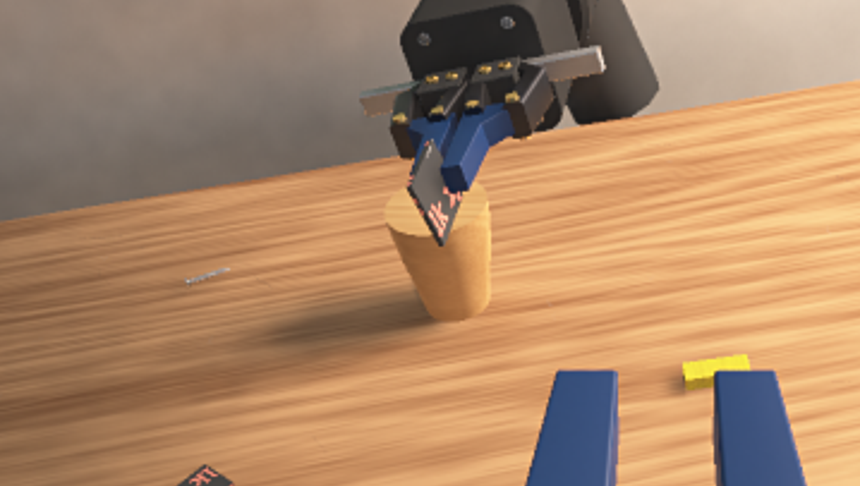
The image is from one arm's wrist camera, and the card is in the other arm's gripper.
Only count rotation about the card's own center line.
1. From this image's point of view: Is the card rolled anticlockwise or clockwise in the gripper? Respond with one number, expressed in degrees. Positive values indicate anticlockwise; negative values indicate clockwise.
8
